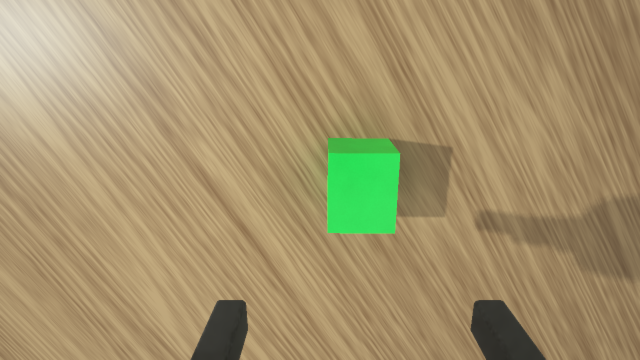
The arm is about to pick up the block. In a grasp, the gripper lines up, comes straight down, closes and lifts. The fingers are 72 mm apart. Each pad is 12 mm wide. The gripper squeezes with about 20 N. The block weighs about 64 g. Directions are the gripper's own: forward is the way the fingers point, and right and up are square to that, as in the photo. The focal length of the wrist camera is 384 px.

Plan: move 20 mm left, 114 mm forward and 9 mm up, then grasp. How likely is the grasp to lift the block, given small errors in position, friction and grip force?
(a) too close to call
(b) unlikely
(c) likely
b

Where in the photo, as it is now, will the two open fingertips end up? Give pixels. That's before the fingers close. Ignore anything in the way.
(250, 182) and (371, 182)

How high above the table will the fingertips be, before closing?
19 mm
